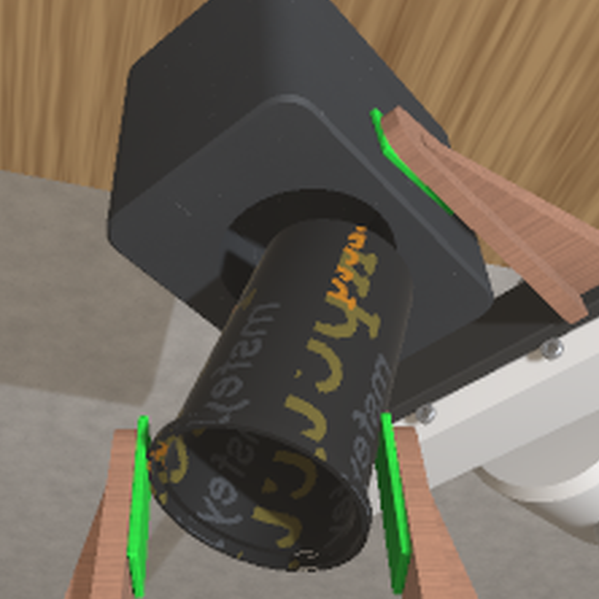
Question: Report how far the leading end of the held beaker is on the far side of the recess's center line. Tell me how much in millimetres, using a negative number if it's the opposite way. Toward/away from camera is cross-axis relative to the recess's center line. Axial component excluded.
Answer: 1.6
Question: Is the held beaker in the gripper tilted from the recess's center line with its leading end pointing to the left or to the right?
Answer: right
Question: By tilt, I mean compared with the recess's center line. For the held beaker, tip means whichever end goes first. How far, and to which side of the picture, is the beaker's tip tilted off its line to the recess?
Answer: 19° to the right
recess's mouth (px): [306, 260]
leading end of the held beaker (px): [336, 280]
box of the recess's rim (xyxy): [218, 188, 396, 322]
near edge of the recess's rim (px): [298, 189]
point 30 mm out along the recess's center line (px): [318, 386]
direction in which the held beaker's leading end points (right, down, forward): [0.31, -0.66, 0.69]
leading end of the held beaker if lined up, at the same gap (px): [308, 277]
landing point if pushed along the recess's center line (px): [334, 263]
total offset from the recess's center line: 5.1 mm
